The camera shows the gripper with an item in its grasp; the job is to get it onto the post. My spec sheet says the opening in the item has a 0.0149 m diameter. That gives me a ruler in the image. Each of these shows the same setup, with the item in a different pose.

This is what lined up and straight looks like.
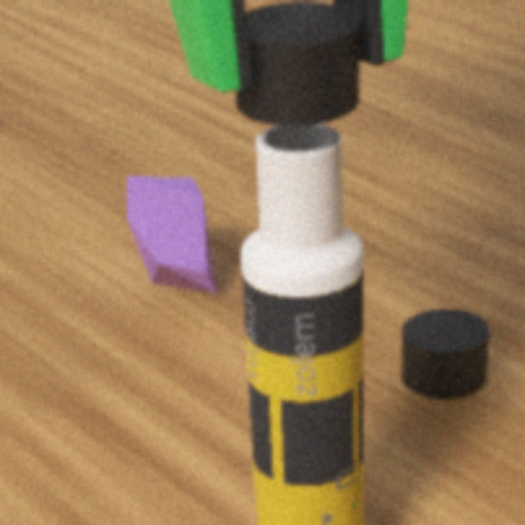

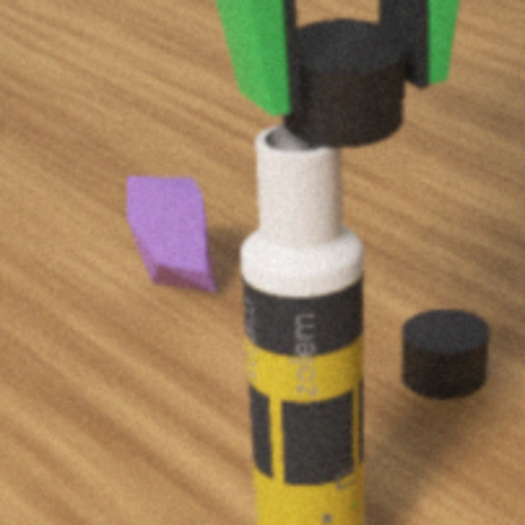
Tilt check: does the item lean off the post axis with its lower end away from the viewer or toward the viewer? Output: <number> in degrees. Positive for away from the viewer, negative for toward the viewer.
5
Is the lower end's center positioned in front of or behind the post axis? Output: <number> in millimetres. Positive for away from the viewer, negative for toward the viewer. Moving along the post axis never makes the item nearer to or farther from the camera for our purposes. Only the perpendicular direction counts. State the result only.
4.3
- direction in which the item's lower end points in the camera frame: [0.02, 0.71, 0.71]

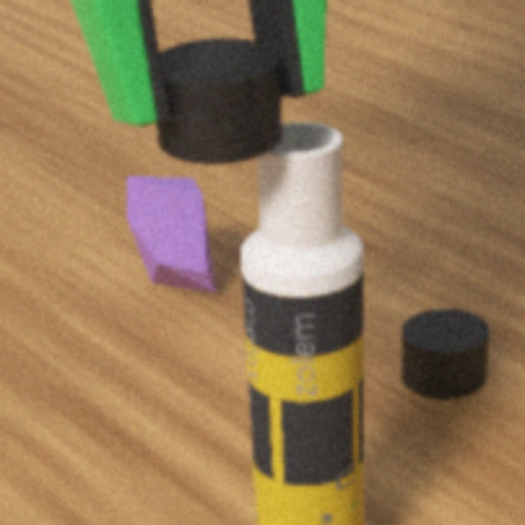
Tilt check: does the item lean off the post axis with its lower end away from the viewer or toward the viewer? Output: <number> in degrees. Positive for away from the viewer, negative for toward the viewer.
0
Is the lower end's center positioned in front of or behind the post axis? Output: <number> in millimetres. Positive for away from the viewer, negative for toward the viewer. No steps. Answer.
-5.3
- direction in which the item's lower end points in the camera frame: [0.05, 0.77, 0.64]
